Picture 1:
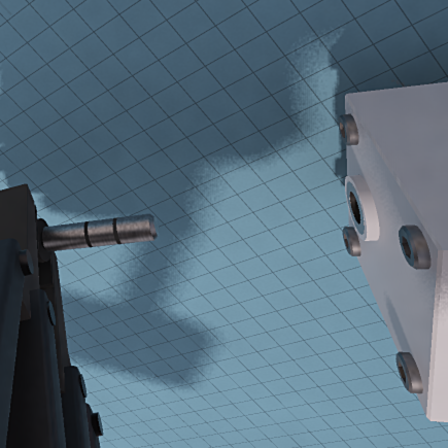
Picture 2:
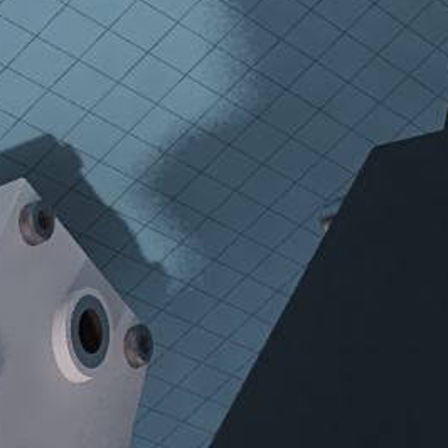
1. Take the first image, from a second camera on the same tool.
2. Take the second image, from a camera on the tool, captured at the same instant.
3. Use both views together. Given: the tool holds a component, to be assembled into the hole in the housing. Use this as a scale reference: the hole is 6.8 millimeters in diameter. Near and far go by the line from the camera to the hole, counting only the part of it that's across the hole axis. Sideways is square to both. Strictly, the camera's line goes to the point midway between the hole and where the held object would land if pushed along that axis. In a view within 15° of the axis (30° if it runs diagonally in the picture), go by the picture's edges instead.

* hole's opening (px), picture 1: (355, 207)
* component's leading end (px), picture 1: (156, 226)
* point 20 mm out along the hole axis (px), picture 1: (253, 212)
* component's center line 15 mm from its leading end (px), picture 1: (97, 233)
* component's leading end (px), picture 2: (326, 226)
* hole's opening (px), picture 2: (90, 331)
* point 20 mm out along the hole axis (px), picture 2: (206, 283)
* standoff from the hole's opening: 42.0 mm
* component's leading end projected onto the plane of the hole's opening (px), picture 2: (82, 327)
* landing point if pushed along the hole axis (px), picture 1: (356, 217)
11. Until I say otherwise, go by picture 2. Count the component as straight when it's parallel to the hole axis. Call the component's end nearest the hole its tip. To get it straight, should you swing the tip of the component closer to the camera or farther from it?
closer
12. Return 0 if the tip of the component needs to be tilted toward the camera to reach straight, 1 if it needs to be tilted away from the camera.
0
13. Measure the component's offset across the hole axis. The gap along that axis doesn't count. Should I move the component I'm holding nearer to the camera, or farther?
I should move it farther.
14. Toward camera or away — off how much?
2.1 mm toward the camera.
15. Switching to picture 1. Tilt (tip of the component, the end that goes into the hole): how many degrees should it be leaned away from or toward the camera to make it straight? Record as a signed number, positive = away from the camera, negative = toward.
5.0°
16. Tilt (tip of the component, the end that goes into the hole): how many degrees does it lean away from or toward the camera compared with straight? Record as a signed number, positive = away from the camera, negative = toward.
-5.0°
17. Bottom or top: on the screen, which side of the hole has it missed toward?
bottom
